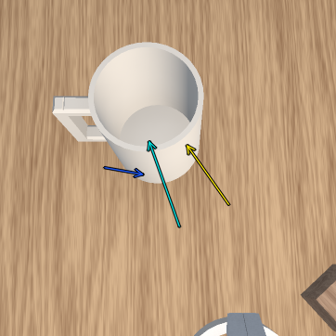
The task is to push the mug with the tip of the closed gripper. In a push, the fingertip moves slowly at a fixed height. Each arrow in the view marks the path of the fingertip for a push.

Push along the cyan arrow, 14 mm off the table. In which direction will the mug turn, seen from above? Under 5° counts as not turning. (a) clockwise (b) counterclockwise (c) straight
c
